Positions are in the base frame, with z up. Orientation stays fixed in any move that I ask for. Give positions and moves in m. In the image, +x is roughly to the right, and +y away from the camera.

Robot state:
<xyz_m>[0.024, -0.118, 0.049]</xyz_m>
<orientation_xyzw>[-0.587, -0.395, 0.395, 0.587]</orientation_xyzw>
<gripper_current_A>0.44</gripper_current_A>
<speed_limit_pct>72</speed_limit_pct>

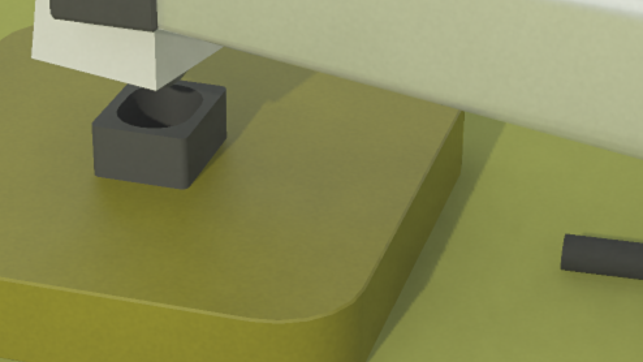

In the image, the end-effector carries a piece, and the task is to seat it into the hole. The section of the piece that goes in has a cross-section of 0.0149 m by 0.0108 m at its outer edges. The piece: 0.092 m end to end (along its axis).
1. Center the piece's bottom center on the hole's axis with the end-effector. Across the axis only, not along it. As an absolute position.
[0.024, -0.118, 0.049]
